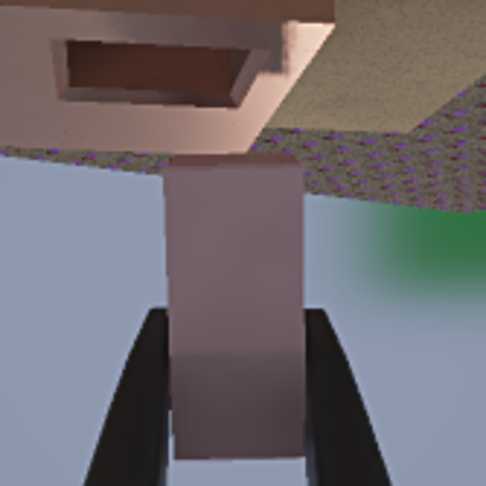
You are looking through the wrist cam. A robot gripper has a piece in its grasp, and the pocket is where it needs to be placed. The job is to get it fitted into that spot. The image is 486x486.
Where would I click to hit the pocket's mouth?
(155, 77)
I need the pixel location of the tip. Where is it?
(232, 158)
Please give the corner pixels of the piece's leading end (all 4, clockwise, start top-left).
(173, 154), (291, 152), (299, 163), (166, 166)
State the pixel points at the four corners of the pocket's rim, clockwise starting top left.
(64, 44), (256, 54), (229, 105), (68, 98)
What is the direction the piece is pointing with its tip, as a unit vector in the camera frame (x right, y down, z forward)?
[-0.02, -0.98, -0.22]
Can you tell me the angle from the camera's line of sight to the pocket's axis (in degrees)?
73
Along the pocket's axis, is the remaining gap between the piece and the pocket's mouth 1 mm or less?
No
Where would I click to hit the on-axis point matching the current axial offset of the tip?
(154, 150)
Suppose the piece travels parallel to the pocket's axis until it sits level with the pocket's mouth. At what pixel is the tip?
(233, 88)
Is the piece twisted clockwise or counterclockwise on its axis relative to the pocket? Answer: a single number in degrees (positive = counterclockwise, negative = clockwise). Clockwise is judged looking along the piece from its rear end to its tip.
8
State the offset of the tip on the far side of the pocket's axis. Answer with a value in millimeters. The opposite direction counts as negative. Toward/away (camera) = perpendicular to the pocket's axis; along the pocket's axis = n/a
4.9
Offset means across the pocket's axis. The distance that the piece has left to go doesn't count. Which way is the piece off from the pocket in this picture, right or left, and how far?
Right, 12.8 mm
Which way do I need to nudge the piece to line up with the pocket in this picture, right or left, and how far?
Left, 12.8 mm
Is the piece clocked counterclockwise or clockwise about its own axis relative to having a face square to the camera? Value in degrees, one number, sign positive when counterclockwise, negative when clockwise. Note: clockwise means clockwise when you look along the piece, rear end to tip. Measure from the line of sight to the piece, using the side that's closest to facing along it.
0
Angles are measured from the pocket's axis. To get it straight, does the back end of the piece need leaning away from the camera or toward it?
Toward the camera
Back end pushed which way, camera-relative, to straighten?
Toward the camera.
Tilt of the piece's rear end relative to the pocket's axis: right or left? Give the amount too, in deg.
2° right
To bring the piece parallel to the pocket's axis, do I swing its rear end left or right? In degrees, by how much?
2° left
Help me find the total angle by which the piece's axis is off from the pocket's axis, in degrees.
18
